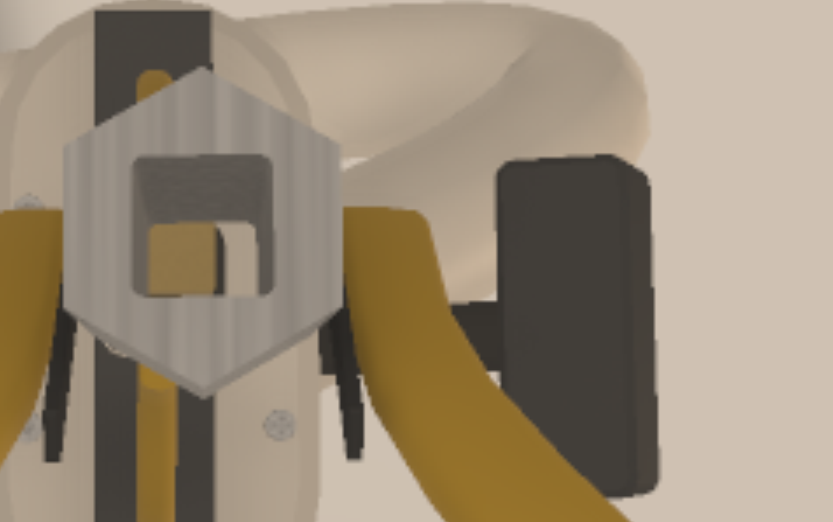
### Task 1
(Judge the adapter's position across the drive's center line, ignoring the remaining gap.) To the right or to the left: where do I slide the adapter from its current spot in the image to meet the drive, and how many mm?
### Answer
To the left, 3.5 mm
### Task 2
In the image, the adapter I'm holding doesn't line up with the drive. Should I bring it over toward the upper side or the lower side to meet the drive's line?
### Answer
upper
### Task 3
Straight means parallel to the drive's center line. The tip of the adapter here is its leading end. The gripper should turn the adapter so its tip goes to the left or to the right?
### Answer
So the tip goes to the left.
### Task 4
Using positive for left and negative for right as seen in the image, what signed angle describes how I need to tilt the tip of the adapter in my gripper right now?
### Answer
2°
